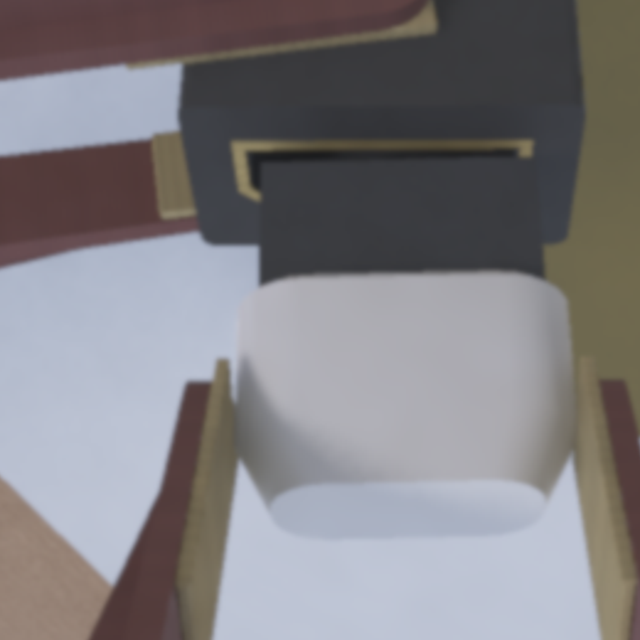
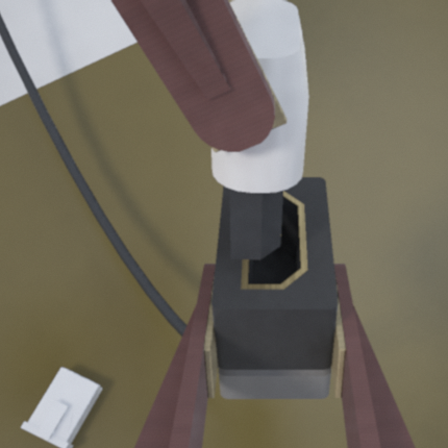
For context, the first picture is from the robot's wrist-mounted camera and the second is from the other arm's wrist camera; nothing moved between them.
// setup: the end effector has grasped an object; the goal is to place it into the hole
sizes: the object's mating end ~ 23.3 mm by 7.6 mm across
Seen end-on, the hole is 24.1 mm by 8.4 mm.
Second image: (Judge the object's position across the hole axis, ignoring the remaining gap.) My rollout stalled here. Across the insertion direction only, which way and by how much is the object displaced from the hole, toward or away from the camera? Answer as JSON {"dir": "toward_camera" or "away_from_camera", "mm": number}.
{"dir": "away_from_camera", "mm": 1}

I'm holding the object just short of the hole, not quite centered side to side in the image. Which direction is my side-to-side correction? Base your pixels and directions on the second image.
Rightward.

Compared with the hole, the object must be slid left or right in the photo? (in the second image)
Right

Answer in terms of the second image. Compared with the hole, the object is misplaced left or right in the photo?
Left

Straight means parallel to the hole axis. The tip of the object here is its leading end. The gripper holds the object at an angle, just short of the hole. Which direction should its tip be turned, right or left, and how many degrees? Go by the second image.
Right, 2.0 degrees

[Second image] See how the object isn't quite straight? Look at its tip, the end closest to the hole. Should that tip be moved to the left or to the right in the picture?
Right

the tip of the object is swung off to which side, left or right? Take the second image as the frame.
left
